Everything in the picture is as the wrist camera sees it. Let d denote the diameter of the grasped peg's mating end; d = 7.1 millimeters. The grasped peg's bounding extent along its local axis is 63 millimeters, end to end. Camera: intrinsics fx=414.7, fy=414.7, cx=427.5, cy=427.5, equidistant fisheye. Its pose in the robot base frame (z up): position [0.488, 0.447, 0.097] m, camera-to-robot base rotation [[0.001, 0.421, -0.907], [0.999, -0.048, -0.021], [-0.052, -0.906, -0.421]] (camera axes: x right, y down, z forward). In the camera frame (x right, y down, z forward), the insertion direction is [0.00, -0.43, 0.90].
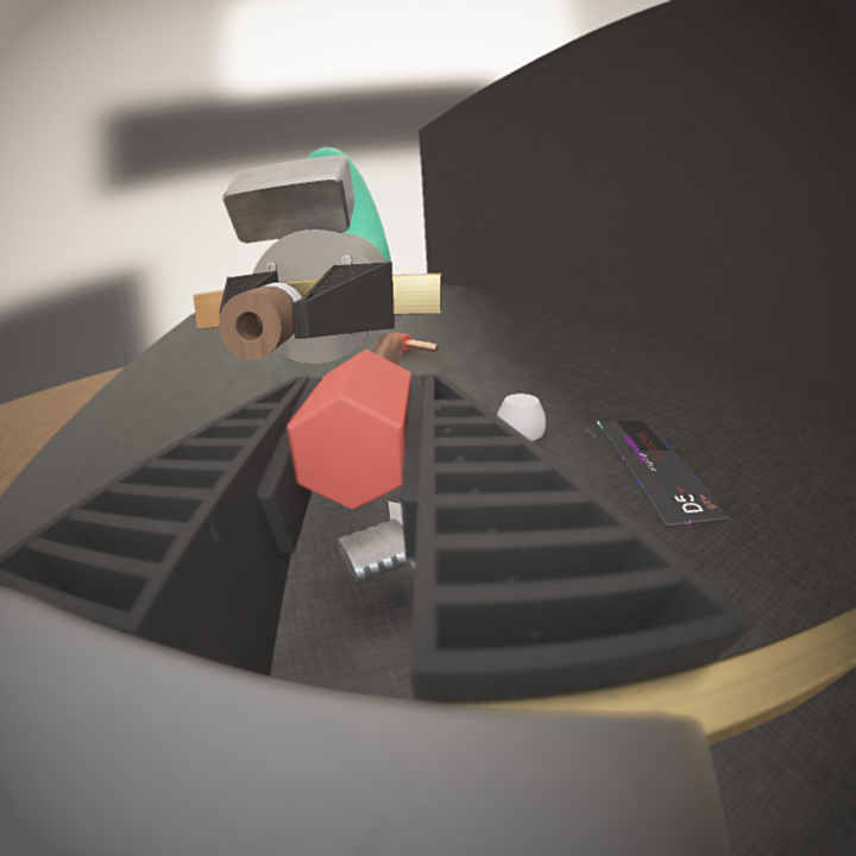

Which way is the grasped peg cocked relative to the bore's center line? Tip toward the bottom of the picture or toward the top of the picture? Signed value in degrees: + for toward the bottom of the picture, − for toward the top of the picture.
1
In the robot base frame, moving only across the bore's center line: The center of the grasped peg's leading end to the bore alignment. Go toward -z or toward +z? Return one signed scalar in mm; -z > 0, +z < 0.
-8.3
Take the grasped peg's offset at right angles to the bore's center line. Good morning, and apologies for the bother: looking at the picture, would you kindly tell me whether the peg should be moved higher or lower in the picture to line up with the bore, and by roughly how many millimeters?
Higher, by 6.2 mm
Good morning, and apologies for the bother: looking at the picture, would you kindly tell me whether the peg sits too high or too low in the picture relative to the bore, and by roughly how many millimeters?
Too low, by 6.2 mm
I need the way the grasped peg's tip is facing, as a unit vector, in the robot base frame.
[-1.00, 0.01, -0.01]
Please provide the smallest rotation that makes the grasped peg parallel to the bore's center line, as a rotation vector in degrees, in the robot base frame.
[0, 1, 0]
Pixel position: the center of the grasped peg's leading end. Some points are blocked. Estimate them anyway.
(390,344)
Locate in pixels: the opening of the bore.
(248,326)
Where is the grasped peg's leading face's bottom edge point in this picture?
(390,354)
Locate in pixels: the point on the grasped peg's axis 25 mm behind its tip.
(379,371)
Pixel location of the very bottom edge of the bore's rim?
(250,341)
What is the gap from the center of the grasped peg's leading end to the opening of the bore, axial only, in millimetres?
2.7
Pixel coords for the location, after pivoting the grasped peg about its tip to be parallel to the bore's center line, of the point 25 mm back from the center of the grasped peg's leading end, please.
(379,373)
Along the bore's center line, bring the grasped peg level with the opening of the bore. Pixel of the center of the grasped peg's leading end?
(390,342)
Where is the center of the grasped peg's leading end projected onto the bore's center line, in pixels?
(245,328)
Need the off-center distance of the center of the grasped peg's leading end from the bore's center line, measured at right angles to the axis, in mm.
41.4
